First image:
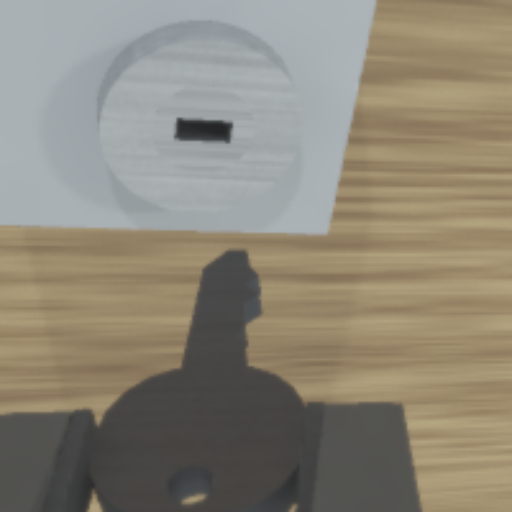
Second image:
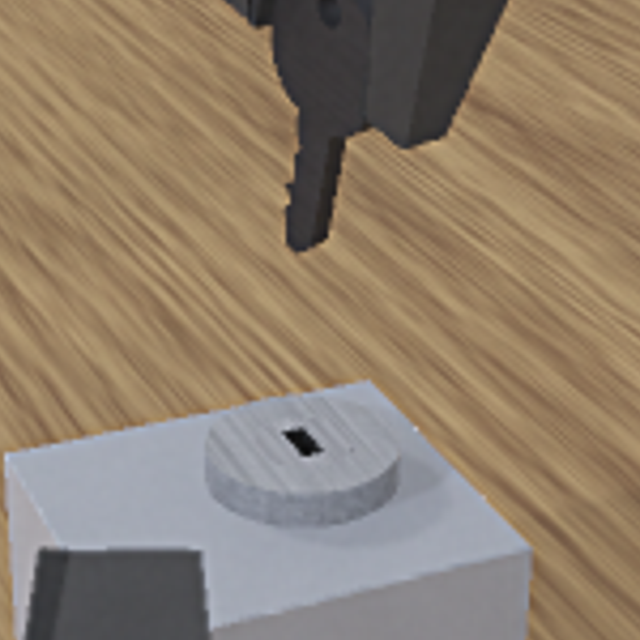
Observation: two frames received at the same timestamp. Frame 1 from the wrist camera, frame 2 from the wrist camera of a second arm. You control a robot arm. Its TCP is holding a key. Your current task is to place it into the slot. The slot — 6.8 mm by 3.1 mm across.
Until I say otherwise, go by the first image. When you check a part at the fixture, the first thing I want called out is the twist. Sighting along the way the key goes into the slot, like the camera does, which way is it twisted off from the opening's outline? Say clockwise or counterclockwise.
counterclockwise

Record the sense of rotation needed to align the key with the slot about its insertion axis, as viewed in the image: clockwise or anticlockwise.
clockwise

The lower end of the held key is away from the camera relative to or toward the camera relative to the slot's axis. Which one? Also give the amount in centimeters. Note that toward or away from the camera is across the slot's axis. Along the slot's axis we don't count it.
0.04 cm toward

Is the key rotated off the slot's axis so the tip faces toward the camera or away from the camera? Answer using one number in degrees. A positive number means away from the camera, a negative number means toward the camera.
2

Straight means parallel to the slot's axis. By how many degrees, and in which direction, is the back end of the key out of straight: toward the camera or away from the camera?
2°, toward the camera

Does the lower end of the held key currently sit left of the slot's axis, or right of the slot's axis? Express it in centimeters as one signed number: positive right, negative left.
0.06

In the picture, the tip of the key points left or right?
right

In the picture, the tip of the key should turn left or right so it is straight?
left
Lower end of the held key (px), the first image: (239, 259)
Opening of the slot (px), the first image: (203, 130)
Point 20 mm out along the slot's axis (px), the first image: (225, 225)
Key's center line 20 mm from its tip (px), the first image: (214, 390)
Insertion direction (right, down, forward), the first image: [-0.28, -0.62, 0.74]
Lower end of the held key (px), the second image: (299, 247)
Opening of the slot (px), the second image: (303, 442)
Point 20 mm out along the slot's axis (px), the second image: (304, 298)
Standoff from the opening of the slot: 2.67 cm
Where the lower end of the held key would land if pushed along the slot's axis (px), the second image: (297, 441)
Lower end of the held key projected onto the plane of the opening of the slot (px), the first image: (208, 126)

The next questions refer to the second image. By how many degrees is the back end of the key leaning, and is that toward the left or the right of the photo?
8°, toward the right.

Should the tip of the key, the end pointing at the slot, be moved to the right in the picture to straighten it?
Yes
